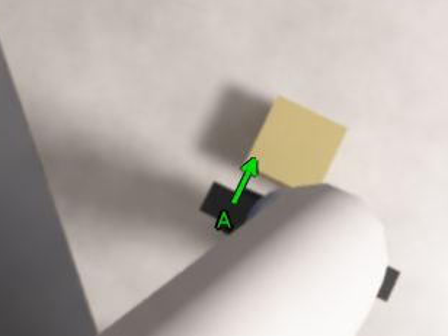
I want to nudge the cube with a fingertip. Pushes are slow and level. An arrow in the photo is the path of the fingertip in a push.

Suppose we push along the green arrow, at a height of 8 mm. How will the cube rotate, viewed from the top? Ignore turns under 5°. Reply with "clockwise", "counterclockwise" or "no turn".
clockwise
